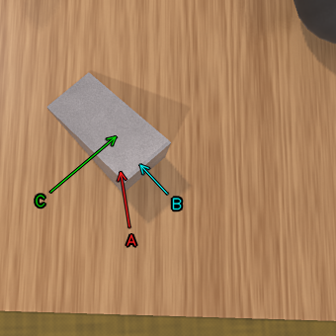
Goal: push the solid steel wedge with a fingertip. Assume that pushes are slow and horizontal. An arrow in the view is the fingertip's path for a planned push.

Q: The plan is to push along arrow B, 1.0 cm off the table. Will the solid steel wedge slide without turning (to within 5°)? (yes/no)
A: yes
